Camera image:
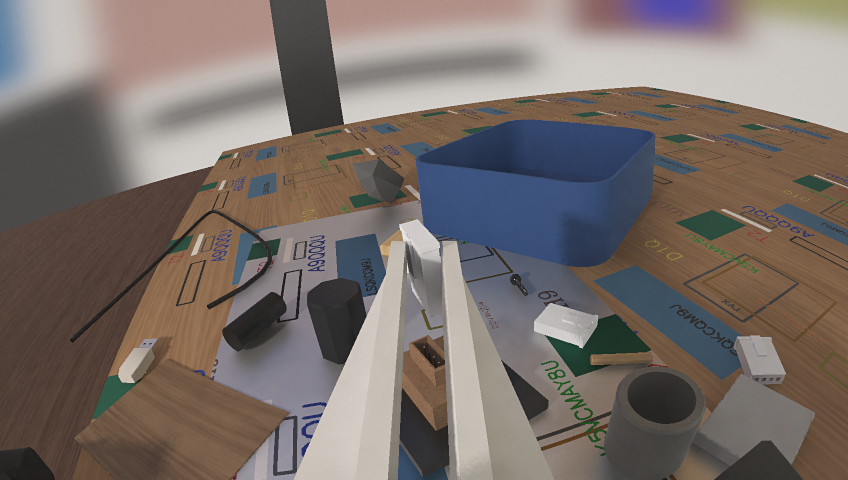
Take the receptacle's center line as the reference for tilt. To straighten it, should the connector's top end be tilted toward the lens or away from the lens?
Away from the lens, 2.4 degrees.
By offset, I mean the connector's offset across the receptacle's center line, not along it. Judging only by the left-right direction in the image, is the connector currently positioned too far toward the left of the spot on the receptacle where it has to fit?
No
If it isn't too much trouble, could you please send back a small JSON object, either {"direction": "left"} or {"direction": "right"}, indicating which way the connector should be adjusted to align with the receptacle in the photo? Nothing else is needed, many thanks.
{"direction": "left"}
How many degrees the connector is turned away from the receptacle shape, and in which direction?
8.3° clockwise
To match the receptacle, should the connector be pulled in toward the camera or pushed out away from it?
Pushed out
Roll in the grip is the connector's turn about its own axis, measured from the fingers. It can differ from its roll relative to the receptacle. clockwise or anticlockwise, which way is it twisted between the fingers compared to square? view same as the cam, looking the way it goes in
anticlockwise
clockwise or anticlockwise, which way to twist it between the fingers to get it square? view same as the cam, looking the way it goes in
clockwise
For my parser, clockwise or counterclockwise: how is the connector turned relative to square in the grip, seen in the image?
counterclockwise
